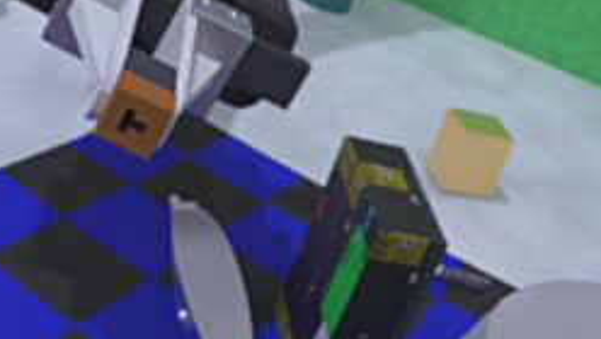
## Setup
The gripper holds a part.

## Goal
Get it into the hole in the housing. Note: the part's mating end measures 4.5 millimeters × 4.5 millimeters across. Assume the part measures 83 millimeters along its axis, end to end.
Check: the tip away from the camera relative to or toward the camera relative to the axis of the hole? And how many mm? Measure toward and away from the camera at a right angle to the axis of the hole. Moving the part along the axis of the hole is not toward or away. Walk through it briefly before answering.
Tip at (182, 206), hole at (133, 123)
Gap along the axis ≈ 17.8 mm
Pushed straight in, it lands at (184, 160)
Its miss has a component of 30.9 px away from the camera
Scale that way ≈ 4.53 px/mm
Offset = 30.9 / 4.53 = 6.8 mm
=> Away, 6.8 mm
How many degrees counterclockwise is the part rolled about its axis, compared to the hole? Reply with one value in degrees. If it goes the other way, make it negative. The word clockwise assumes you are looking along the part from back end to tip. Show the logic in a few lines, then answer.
Across its tip, its midline runs from (170, 207) to (195, 205)
Matched to the hole, that would run from (171, 201) to (194, 210)
So it's rolled about 28° counterclockwise
=> 28
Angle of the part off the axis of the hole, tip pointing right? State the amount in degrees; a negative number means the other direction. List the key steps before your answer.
Tip at (182, 206)
30 mm back along its center line: (207, 294)
If it were straight, that would be at (180, 307)
The difference has a component of 25.8 px right
At about 6.76 px/mm, that's 25.8 / 6.76 = 3.8 mm
Its back end leans asin(3.8 / 30) = 7° that way, so its tip points left
=> -7
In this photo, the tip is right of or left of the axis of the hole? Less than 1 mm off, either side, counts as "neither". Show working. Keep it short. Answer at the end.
Tip at (182, 206), hole at (133, 123)
Gap along the axis ≈ 17.8 mm
Pushed straight in, it lands at (184, 160)
Its miss has a component of 53.8 px right
Scale that way ≈ 5.14 px/mm
Offset = 53.8 / 5.14 = 10.5 mm
=> Right
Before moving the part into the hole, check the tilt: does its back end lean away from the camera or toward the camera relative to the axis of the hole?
Toward
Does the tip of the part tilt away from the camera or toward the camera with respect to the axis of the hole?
Away
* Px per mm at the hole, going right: 5.2
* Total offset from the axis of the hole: 12.5 mm
